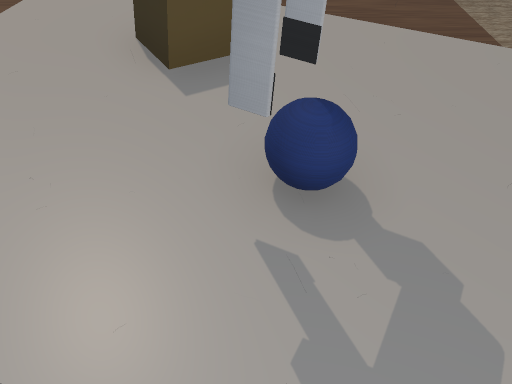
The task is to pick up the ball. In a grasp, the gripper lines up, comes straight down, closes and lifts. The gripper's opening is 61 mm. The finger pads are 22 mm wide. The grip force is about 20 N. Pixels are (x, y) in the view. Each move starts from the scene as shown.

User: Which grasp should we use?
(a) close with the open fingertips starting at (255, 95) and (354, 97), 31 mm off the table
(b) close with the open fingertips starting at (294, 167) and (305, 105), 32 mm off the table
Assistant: (b)

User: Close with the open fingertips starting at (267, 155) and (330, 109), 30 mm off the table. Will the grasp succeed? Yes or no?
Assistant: Yes

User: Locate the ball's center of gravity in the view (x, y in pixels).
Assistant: (310, 144)
